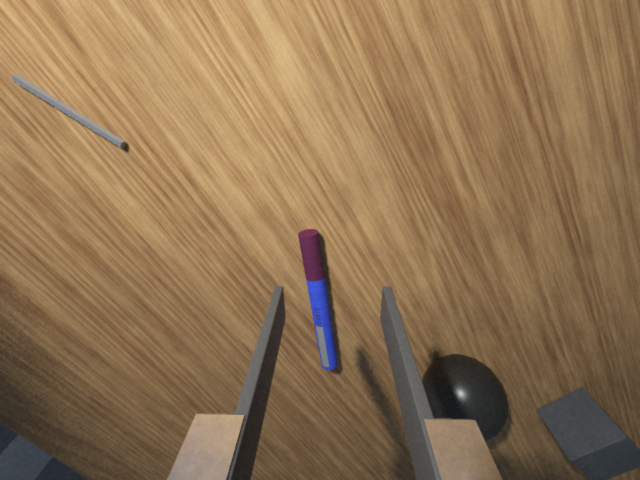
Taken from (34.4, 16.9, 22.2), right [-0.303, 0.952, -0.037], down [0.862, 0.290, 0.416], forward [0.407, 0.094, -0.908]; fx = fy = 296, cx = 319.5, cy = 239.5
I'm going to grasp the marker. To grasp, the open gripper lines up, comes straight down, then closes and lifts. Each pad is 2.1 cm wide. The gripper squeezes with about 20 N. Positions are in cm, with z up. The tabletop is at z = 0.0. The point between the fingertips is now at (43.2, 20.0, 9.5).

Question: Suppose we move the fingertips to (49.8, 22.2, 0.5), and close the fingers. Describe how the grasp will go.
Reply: It's held firmly, and lifts cleanly.
